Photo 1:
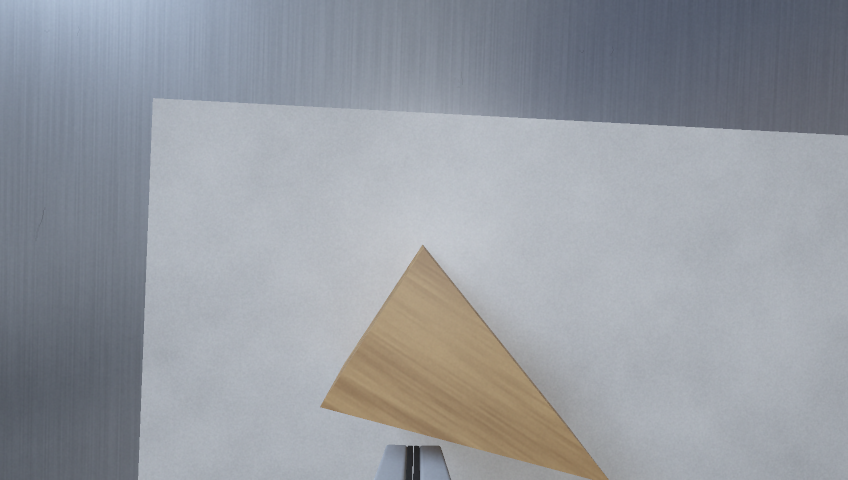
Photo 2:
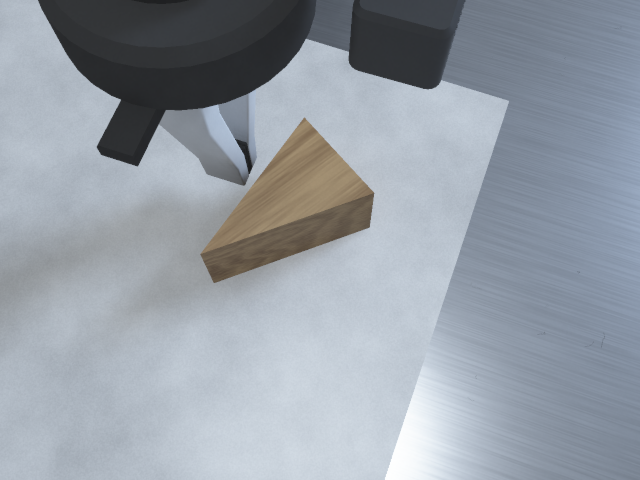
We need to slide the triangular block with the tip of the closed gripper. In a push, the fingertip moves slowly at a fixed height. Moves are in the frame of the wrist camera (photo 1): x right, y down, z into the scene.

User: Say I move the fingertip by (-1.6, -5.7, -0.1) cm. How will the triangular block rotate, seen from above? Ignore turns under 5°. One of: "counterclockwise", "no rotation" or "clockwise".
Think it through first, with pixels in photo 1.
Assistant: The push goes from (412, 477) to (359, 289).
In photo 1, it goes mostly up.
The center of mass is at (448, 360).
The push's line passes left of the center of mass.
Pushing up, left of the center of mass, turns it clockwise.
Answer: clockwise
